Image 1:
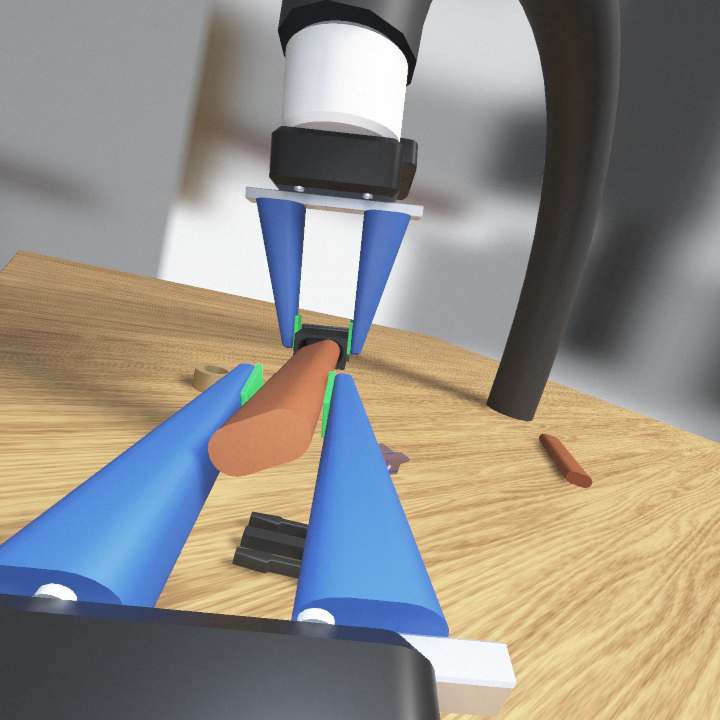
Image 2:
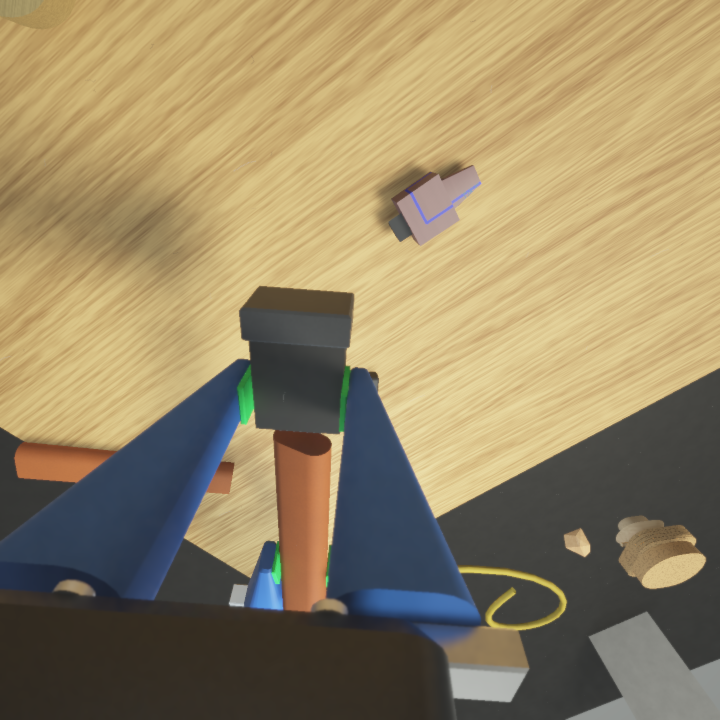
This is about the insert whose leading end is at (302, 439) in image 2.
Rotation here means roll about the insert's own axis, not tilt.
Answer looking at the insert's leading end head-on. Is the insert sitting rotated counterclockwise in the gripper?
no
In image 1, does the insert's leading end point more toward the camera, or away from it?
away
